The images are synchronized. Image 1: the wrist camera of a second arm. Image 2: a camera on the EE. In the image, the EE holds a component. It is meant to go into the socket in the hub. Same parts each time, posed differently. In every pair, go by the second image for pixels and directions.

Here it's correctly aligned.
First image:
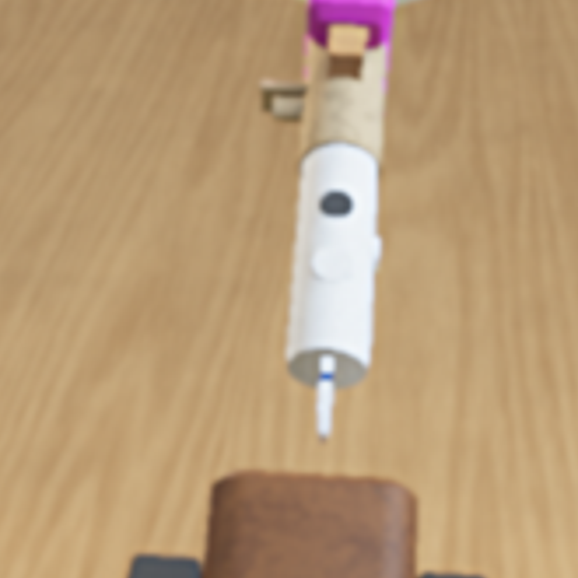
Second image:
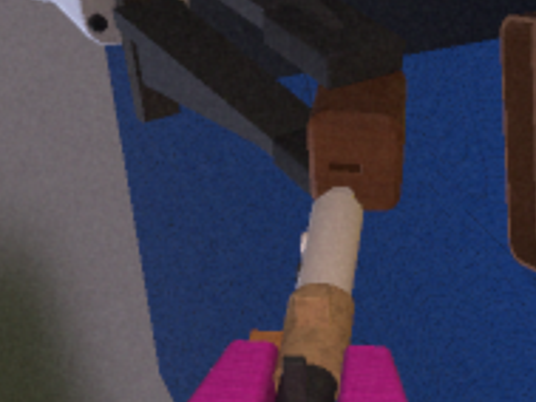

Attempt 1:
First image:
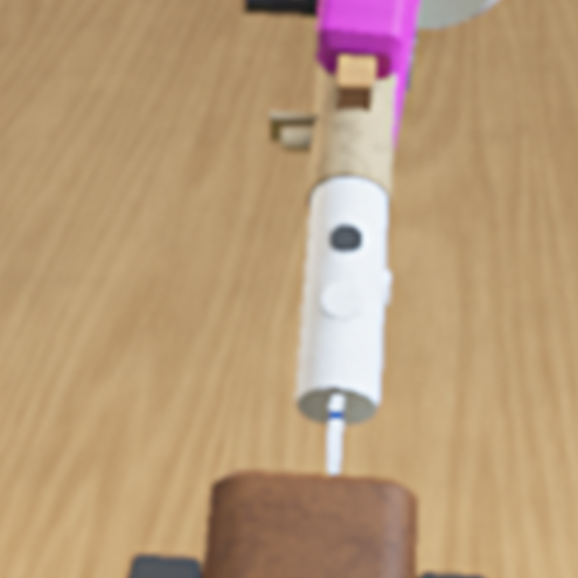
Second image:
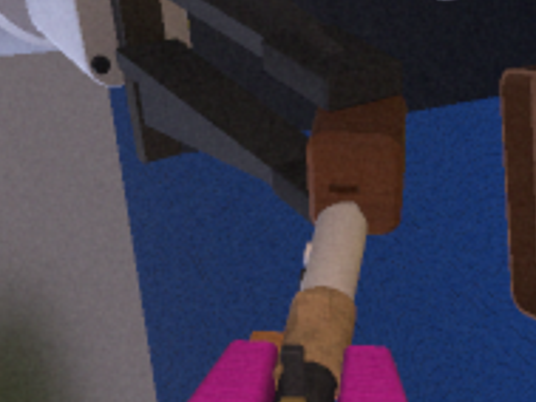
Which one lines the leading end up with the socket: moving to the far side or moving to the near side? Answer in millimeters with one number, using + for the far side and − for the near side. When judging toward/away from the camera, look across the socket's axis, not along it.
-1
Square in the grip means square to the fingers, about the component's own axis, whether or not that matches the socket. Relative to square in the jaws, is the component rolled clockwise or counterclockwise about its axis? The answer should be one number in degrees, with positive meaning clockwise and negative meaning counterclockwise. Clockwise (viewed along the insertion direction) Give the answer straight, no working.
0.0
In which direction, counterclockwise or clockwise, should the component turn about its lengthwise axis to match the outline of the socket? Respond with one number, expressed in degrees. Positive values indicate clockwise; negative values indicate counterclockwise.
-0.6
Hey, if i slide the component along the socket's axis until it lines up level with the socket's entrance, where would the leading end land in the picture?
(348, 196)

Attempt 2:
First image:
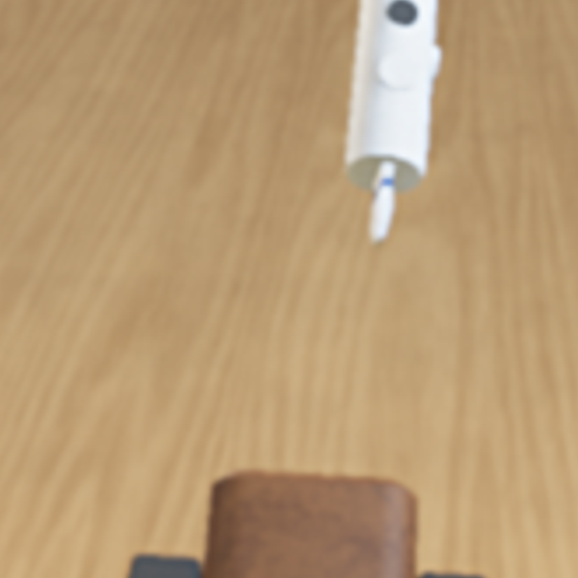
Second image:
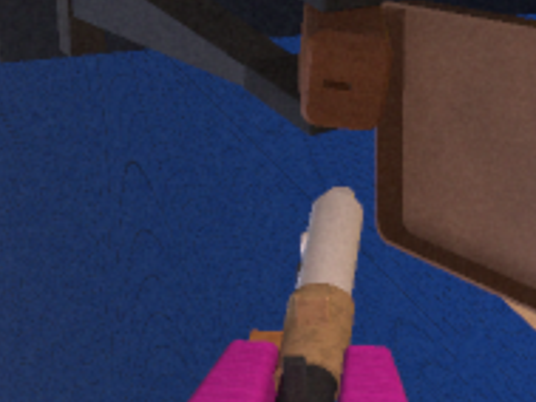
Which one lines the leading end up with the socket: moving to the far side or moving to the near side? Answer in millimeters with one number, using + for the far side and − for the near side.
-4
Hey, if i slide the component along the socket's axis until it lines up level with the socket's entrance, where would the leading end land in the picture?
(334, 107)
